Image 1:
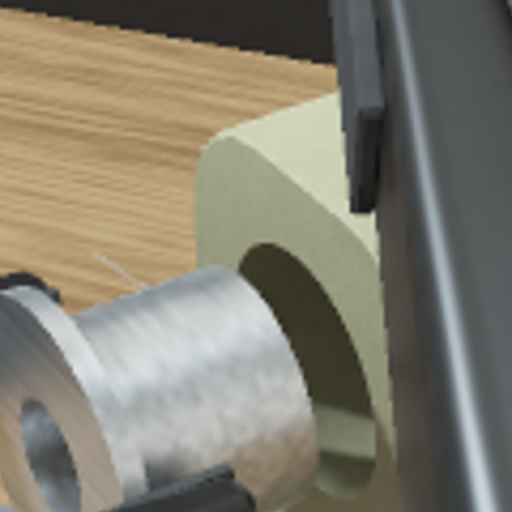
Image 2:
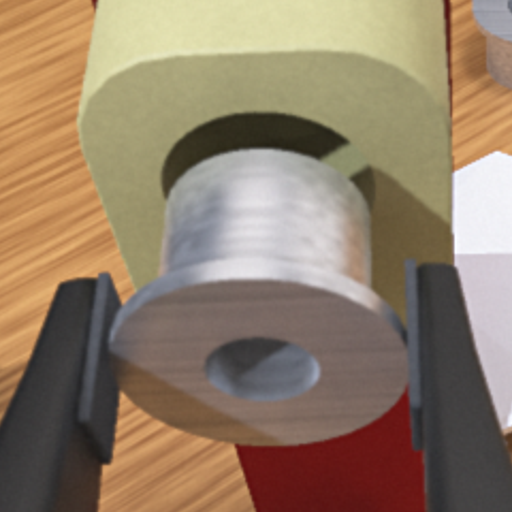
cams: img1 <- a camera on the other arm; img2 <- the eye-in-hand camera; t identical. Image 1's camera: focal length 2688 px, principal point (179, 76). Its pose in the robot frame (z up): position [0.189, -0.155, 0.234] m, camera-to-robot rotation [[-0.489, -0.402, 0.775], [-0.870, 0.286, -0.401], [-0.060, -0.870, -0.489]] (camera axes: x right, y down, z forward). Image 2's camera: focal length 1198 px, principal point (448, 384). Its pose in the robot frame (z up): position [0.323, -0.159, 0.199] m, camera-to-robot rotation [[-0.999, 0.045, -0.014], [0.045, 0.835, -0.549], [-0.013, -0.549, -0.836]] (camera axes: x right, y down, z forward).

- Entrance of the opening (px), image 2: (269, 190)
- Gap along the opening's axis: 4.9 mm
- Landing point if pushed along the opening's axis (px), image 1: (304, 363)
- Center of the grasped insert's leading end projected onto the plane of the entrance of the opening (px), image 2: (271, 183)
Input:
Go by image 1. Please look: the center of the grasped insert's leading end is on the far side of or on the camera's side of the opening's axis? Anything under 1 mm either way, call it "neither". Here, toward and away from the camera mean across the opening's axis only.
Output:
neither
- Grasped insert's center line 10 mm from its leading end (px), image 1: (137, 428)
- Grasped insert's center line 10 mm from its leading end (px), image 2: (265, 303)
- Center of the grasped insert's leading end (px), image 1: (250, 384)
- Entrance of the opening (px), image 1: (302, 371)
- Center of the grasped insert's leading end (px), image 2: (269, 221)
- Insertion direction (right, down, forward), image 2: [-0.05, -0.83, 0.55]
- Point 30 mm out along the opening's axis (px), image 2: (256, 451)
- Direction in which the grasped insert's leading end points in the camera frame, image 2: [-0.05, -0.83, 0.55]
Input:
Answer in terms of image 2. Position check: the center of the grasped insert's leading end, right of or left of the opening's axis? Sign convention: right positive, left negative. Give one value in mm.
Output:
0.1
